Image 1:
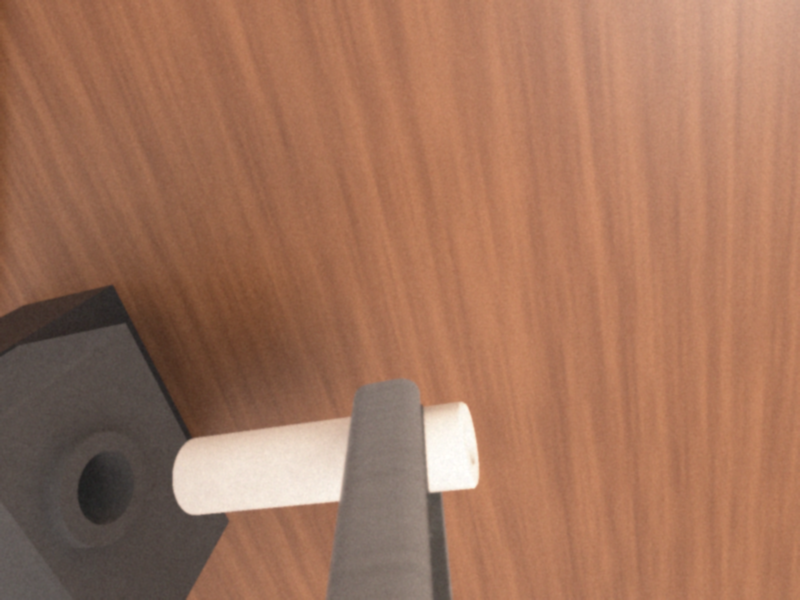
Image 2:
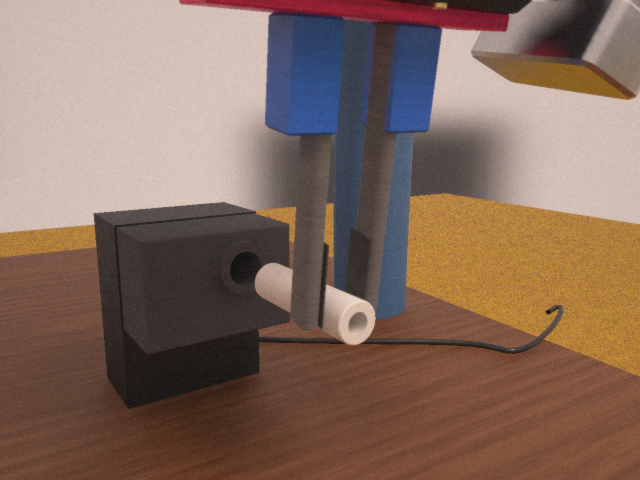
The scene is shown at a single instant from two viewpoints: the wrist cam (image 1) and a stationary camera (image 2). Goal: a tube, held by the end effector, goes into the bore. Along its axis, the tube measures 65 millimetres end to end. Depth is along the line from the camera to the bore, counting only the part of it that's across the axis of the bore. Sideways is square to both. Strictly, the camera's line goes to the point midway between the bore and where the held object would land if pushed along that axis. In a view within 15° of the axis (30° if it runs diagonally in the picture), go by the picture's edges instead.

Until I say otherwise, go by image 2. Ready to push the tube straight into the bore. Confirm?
Yes. It's lined up and straight, so push it straight in.
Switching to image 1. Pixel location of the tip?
(197, 475)
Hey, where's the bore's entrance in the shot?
(107, 486)
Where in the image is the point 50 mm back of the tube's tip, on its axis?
(399, 451)
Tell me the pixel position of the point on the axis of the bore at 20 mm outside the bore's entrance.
(176, 478)
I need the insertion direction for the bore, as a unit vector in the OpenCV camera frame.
[-0.95, 0.18, 0.24]
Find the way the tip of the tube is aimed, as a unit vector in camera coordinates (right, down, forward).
[-0.95, 0.18, 0.24]
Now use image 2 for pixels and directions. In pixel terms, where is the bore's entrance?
(245, 268)
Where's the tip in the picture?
(271, 281)
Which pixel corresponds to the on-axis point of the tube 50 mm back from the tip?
(333, 311)
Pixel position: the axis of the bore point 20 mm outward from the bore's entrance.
(265, 277)
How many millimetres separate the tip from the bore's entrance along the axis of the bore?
26 mm
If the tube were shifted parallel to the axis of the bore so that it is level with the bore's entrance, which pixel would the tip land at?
(246, 268)
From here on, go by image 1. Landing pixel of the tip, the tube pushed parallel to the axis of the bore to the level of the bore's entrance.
(107, 486)
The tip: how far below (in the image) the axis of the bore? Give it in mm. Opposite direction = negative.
0
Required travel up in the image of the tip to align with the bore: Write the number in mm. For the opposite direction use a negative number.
0
